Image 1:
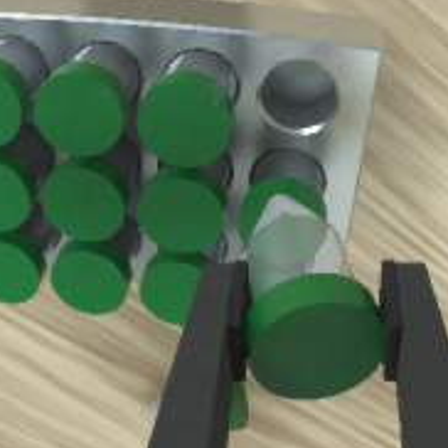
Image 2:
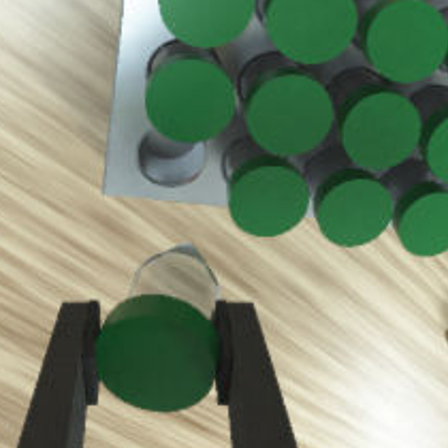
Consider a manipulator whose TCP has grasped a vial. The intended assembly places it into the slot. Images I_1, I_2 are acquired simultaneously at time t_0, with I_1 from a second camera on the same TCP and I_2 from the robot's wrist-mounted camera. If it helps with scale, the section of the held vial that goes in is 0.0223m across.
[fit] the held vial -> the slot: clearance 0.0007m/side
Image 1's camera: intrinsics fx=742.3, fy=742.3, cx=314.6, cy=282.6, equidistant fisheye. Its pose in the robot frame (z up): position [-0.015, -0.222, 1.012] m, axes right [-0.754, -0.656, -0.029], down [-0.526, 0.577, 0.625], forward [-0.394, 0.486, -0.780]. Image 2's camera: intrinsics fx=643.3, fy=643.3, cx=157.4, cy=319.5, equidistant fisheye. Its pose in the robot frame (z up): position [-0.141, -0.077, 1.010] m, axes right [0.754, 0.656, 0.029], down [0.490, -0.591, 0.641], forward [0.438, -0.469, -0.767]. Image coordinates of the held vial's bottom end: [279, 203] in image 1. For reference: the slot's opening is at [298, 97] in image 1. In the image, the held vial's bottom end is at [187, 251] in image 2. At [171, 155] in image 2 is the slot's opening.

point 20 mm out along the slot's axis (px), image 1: [295, 126]
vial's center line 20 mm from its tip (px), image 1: [293, 256]
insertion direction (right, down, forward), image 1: [0.03, -0.62, 0.78]
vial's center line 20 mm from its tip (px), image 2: [175, 291]
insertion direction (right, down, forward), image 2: [-0.03, -0.64, 0.77]
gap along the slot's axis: 61.2 mm
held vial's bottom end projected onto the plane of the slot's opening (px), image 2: [176, 155]
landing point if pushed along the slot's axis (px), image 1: [293, 97]
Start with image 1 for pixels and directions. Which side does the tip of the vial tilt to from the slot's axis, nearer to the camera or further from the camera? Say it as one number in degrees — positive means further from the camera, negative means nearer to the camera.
-2
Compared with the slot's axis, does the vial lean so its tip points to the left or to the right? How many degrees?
left, 13°
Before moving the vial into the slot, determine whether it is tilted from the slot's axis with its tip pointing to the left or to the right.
left
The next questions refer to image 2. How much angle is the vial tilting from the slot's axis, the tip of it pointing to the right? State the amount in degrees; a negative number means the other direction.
12
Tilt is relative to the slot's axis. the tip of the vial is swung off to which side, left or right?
right
